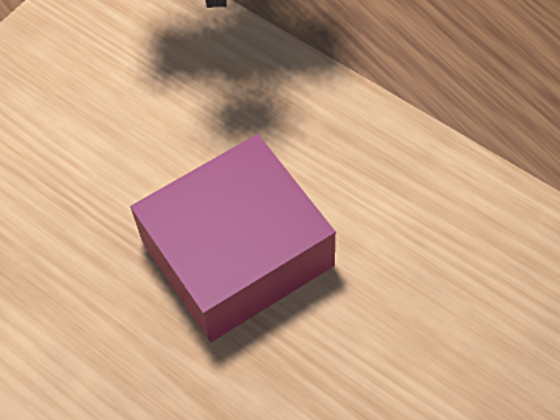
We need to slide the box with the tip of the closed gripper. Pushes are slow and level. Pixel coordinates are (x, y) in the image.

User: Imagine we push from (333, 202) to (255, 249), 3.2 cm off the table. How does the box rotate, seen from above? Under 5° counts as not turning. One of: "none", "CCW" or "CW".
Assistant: CW

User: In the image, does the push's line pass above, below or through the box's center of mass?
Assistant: Below it

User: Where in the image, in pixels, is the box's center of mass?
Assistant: (234, 236)

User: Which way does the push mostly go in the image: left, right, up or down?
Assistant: left
